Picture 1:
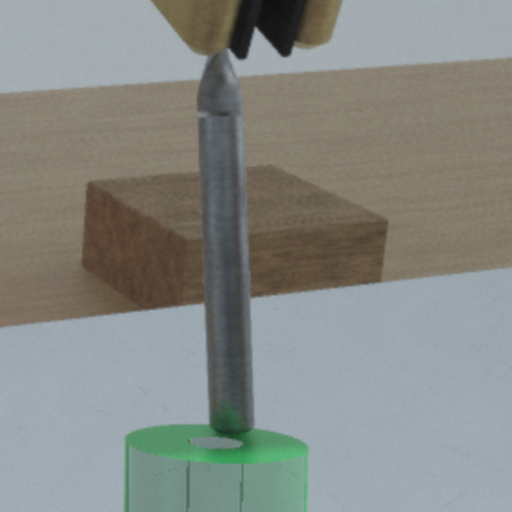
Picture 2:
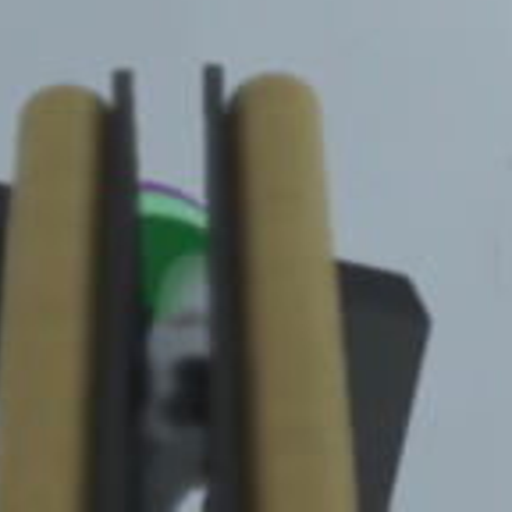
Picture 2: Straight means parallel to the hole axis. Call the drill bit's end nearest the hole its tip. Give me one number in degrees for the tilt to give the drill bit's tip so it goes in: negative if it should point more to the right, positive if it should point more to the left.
+3°
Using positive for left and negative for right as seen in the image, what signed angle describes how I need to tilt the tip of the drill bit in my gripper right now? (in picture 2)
3°
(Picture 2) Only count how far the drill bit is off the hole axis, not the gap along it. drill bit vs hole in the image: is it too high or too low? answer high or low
high
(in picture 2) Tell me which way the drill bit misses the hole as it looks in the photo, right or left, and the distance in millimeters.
Right, 2.6 millimeters
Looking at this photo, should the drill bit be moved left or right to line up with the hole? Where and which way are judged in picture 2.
It should be moved left.
